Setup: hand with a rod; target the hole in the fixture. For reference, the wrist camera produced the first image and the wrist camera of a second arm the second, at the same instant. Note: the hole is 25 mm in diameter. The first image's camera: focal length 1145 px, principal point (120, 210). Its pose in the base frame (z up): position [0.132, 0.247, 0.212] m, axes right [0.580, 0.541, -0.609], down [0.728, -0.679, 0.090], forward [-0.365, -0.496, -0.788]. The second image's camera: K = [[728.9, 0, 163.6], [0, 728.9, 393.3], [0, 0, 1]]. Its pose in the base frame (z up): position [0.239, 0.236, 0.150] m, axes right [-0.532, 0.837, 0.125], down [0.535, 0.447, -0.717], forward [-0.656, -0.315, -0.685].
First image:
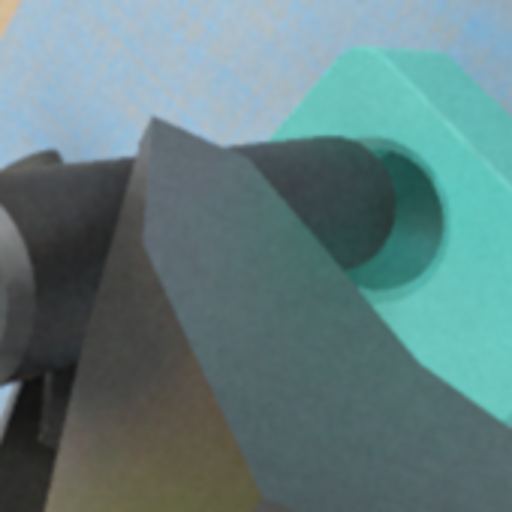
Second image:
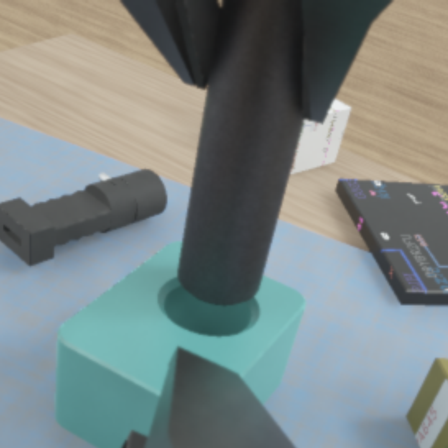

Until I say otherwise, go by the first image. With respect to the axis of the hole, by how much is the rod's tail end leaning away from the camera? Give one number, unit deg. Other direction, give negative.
-1
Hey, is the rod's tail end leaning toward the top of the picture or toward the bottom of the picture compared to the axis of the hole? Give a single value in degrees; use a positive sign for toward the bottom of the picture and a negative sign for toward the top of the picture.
1
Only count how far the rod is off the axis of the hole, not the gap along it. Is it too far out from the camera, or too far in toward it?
Too far out from the camera, 3.9 mm.
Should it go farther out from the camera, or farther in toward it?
Farther in toward the camera, 3.9 mm.
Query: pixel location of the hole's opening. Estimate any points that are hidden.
(369, 220)
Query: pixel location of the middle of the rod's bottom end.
(336, 202)
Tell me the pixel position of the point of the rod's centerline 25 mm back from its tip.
(265, 218)
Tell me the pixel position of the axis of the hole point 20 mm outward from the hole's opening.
(314, 232)
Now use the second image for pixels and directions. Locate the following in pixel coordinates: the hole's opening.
(208, 303)
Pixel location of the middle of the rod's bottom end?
(217, 283)
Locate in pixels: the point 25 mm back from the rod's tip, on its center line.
(234, 205)
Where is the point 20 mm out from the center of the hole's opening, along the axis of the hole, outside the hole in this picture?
(221, 241)
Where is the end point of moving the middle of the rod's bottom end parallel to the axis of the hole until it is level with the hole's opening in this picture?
(215, 293)
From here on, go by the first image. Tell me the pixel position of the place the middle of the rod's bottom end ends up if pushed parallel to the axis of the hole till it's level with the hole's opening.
(344, 201)
